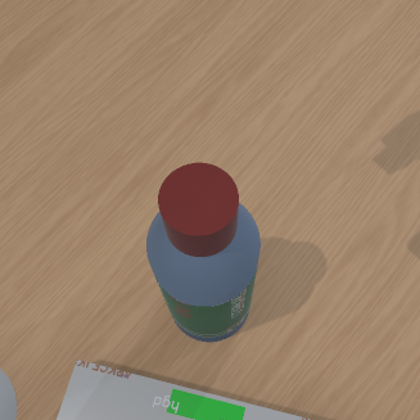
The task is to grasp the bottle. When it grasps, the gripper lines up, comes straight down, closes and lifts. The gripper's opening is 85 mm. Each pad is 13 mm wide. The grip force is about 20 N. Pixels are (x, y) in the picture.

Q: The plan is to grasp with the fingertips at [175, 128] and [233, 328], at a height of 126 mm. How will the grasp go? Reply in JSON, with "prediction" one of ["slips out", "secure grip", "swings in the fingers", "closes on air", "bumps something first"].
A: {"prediction": "secure grip"}
